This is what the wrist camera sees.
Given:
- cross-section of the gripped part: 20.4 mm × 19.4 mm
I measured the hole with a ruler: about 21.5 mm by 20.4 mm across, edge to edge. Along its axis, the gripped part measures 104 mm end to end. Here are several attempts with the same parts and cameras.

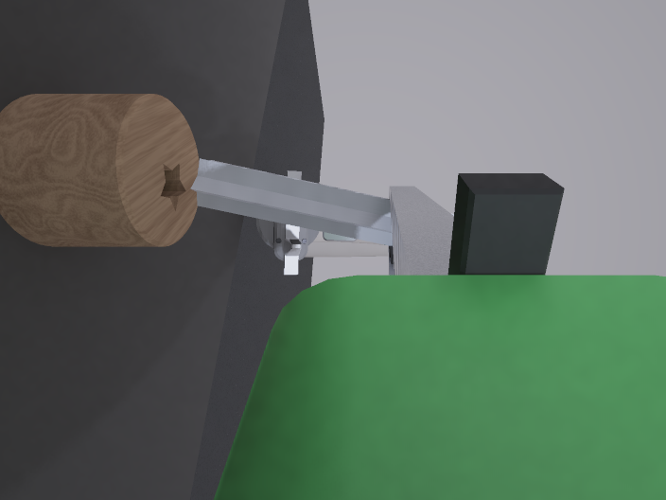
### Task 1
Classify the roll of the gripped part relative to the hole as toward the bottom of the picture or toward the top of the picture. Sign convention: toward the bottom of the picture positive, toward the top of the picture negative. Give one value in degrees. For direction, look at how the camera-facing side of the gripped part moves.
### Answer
-3
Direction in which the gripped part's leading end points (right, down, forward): [-0.97, -0.21, -0.08]
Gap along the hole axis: 14 mm

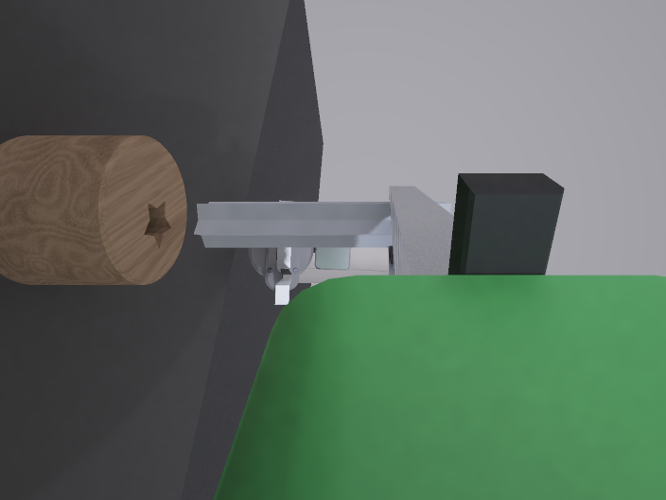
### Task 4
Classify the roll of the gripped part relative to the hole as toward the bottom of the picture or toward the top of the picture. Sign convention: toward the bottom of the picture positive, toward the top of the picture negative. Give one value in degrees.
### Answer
0
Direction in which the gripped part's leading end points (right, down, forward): [-1.00, 0.00, 0.00]
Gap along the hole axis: 20 mm
